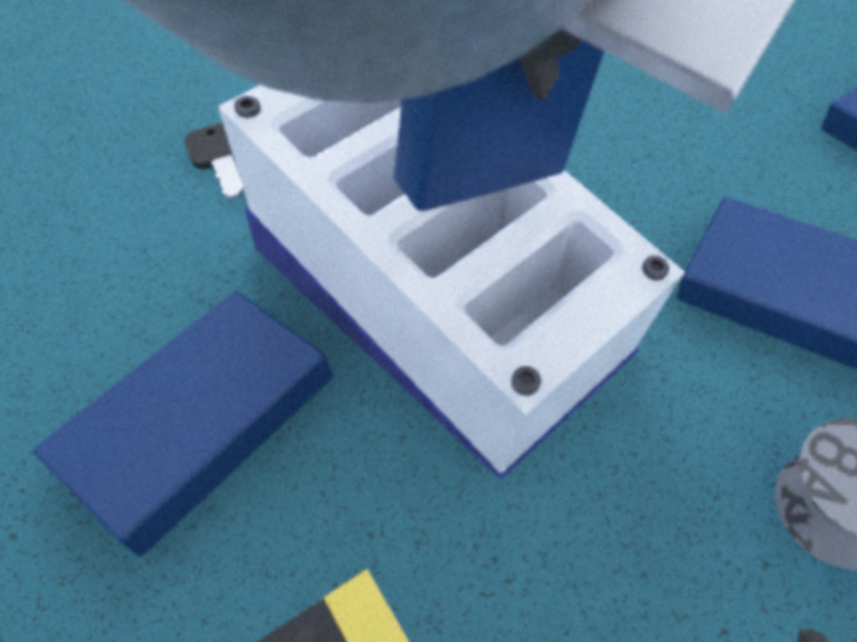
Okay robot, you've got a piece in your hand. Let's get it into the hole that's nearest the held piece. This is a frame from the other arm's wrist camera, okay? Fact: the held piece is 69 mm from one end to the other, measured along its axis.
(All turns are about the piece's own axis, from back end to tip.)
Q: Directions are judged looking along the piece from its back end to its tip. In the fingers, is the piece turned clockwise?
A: Yes
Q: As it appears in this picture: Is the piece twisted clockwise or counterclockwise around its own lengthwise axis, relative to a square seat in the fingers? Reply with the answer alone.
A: Clockwise
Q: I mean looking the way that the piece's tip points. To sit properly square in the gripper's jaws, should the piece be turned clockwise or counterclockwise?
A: Counterclockwise
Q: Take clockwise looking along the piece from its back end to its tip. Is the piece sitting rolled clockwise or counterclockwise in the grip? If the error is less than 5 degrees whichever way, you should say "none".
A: Clockwise
